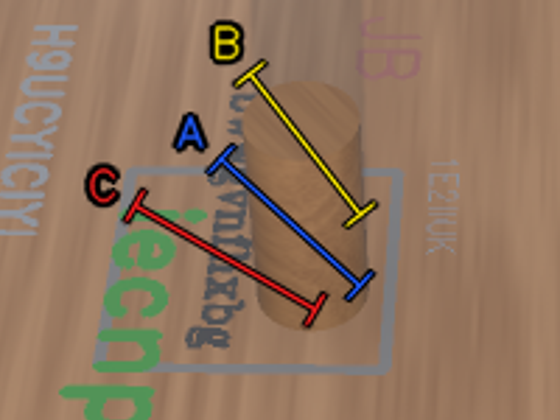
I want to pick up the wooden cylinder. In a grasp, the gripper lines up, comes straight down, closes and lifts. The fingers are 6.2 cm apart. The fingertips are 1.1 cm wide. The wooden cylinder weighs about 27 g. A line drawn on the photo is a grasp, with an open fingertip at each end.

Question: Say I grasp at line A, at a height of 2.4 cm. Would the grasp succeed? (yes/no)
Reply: yes
